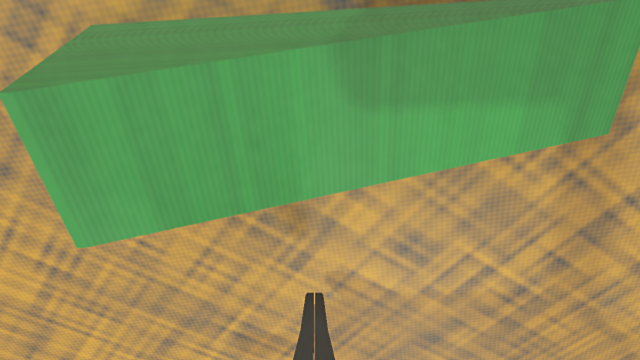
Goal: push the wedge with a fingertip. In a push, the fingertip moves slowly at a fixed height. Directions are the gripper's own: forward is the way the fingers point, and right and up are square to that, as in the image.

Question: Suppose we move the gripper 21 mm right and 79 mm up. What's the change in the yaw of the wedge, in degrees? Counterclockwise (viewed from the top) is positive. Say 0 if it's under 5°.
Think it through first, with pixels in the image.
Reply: The push goes from (314, 297) to (432, 5).
In the image, it goes mostly up.
The center of mass is at (292, 107).
The push's line passes right of the center of mass.
Pushing up, right of the center of mass, turns it counterclockwise.
Answer: 37

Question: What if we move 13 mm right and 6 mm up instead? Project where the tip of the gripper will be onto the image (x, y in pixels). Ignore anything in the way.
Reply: (362, 282)

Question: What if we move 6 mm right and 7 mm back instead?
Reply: (337, 316)
